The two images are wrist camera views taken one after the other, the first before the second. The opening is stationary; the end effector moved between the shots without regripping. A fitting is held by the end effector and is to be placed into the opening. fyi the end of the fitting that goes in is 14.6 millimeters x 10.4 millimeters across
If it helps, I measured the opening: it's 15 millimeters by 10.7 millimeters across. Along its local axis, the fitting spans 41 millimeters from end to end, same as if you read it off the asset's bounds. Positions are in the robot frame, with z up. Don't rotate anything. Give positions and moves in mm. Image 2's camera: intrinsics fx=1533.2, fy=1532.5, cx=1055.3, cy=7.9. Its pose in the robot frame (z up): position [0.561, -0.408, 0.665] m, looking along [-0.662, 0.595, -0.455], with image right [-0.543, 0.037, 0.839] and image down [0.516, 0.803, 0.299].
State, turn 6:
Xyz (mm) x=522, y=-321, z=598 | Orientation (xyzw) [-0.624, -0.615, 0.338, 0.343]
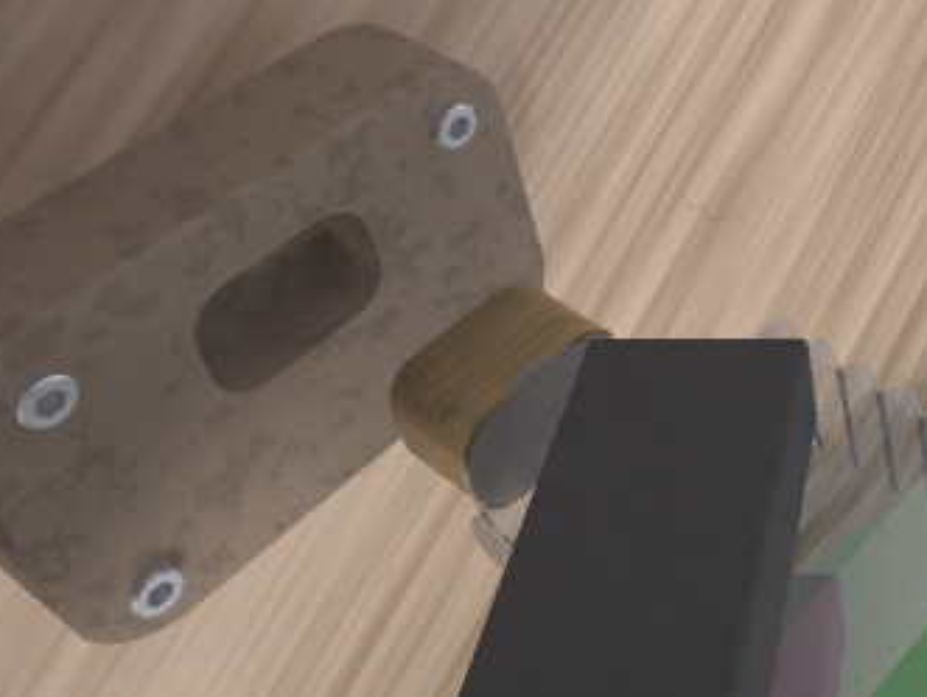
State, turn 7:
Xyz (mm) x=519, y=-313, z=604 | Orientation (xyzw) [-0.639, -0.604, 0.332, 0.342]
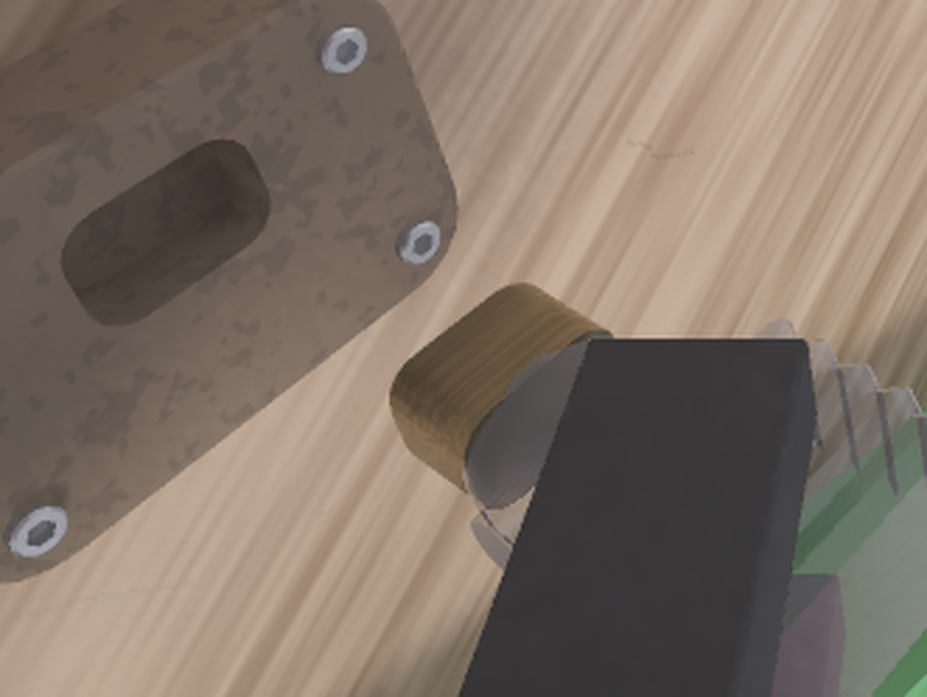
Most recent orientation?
[-0.639, -0.604, 0.332, 0.342]
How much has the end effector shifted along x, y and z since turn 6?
x=-3, y=8, z=6
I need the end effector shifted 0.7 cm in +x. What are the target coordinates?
x=526, y=-313, z=604
